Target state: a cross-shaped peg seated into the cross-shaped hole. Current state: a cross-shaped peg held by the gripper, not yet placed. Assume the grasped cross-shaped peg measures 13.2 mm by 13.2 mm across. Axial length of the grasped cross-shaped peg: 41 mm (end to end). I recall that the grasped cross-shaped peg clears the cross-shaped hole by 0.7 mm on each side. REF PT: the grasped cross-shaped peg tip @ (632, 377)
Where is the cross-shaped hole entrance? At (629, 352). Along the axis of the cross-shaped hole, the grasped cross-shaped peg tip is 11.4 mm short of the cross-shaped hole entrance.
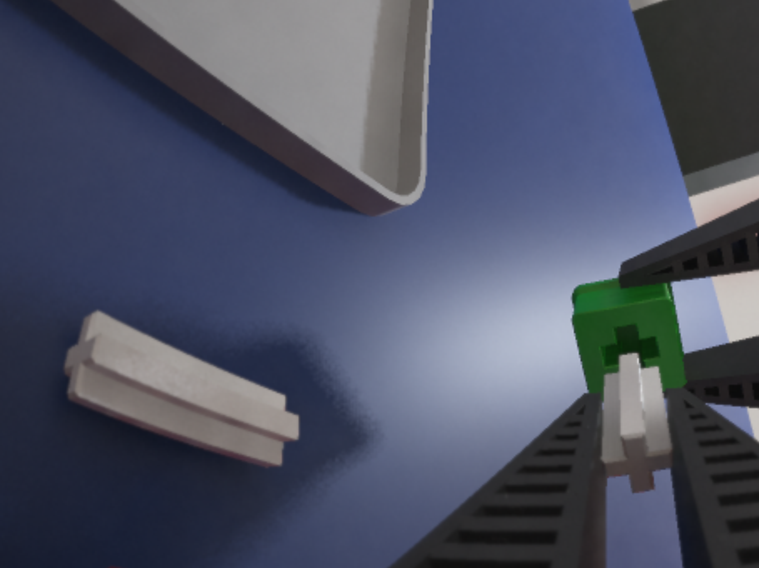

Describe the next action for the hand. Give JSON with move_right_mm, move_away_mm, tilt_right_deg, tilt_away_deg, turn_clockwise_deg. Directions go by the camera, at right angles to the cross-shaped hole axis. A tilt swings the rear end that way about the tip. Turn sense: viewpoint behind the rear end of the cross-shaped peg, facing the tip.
{"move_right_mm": -0.4, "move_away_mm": -2.3, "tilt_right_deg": 0, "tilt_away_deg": 0, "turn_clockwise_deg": -2}

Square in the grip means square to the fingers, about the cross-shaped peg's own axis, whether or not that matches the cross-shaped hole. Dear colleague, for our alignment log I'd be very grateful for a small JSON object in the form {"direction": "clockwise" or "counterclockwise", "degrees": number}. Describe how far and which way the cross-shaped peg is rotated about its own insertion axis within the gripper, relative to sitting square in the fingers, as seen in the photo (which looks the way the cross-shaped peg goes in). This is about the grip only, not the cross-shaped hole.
{"direction": "counterclockwise", "degrees": 6}

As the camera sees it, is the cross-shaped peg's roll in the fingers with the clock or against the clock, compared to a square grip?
against the clock

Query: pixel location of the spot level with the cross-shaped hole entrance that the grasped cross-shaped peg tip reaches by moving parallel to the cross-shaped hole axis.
(631, 360)
